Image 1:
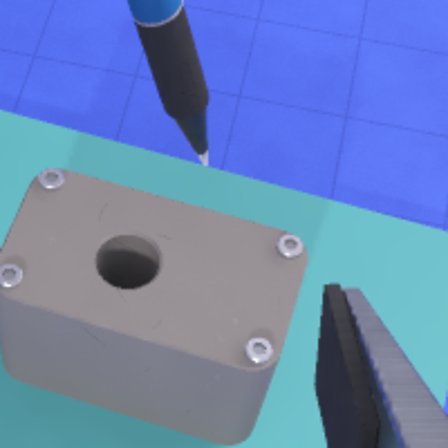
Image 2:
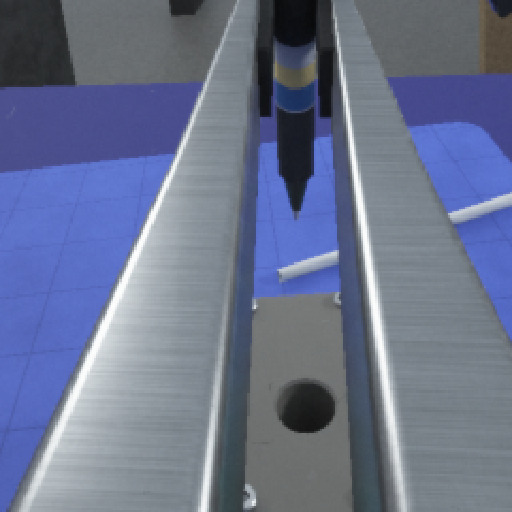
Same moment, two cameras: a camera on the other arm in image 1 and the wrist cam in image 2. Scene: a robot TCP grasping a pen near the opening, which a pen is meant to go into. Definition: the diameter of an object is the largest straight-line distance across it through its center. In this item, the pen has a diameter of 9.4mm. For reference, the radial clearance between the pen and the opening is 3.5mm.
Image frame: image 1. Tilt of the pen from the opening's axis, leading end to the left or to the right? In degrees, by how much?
17.3 deg right

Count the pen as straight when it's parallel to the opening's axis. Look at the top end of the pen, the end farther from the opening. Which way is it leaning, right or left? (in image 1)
Left

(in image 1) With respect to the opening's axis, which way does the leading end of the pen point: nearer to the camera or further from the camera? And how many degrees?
0.4 deg nearer

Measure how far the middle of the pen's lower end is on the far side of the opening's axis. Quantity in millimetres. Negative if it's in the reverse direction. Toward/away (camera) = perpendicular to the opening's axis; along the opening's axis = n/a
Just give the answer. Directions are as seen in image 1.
-4.8

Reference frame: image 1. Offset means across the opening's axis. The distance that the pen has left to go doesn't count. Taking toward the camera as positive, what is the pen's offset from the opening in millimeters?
4.8 mm

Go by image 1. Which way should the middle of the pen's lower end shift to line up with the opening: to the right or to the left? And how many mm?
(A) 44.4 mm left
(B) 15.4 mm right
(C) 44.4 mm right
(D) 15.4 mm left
D
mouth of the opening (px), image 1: (127, 259)
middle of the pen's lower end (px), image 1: (206, 164)
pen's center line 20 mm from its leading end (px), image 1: (186, 101)
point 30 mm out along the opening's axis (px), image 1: (133, 190)
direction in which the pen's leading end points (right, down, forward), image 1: [0.30, 0.49, 0.82]
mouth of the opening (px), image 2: (305, 404)
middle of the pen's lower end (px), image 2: (296, 219)
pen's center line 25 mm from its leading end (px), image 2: (295, 157)
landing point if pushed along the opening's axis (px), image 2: (308, 358)
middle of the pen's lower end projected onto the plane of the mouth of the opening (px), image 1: (185, 282)
